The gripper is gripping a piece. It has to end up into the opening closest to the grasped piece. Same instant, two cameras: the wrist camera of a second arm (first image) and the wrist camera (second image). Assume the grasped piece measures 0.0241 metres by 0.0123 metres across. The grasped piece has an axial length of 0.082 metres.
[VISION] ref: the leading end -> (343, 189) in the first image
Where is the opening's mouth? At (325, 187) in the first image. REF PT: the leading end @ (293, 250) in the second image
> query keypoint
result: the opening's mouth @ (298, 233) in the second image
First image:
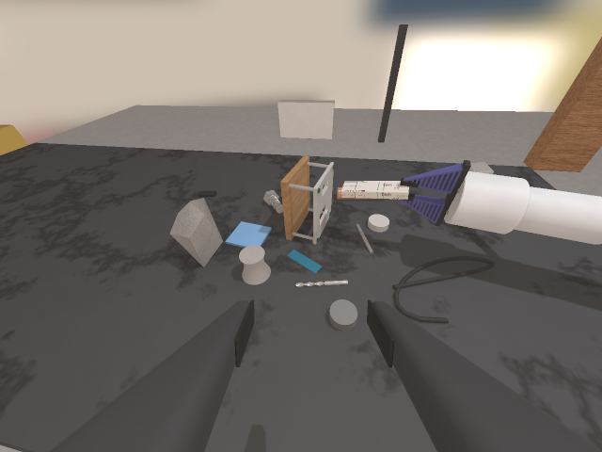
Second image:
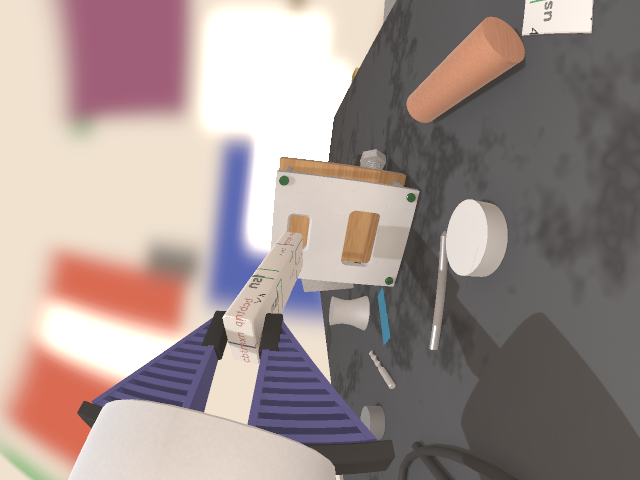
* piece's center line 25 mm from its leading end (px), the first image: (361, 189)
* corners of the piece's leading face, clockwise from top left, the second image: (283, 232), (301, 233), (302, 267), (285, 265)
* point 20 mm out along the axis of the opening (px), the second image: (296, 245)
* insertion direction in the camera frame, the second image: [-0.02, -0.39, 0.92]
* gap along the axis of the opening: 26 mm
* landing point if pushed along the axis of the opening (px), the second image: (295, 233)
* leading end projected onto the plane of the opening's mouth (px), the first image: (325, 186)
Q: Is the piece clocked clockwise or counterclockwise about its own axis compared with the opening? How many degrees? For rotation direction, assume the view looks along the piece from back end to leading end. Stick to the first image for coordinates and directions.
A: 6.8° counterclockwise
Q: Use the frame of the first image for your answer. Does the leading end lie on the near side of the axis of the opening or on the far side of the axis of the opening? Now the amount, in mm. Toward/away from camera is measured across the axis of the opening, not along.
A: 1 mm to the near side
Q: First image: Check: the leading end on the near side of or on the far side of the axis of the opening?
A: near side
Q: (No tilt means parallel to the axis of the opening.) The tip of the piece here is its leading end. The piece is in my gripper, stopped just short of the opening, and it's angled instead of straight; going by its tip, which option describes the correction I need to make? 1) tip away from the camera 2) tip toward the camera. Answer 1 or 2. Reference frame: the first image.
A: 2
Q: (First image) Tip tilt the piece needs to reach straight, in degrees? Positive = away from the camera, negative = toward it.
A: -5.5°
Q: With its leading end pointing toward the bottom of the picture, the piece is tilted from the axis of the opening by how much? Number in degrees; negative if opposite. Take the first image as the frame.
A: 9.0
